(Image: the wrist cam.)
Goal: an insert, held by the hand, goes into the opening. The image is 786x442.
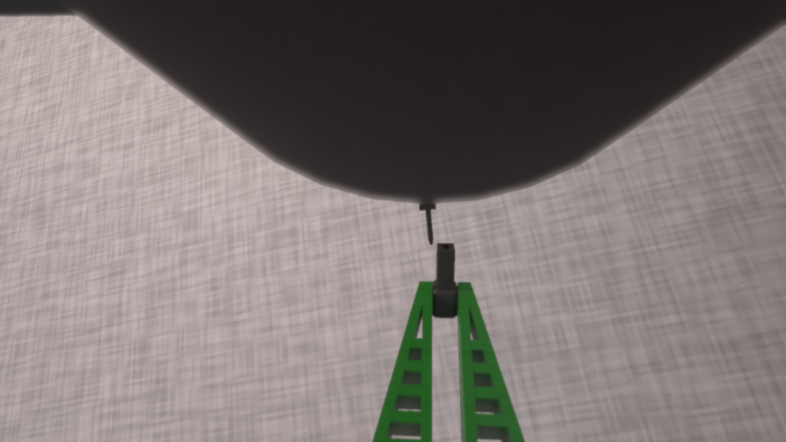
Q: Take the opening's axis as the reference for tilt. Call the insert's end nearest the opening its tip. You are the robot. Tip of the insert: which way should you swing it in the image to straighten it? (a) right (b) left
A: b
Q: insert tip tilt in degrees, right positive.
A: 6
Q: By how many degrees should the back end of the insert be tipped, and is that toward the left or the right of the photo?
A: 6°, toward the right.
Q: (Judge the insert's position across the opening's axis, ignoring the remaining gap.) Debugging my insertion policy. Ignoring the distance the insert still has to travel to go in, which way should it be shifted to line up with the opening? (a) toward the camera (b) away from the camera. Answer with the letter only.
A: a
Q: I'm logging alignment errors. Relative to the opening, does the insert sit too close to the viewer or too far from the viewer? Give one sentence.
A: It sits too far from the viewer.
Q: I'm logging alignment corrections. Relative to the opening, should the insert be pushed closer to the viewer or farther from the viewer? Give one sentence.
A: It should be pushed closer to the viewer.
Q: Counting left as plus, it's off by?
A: 5.3 mm
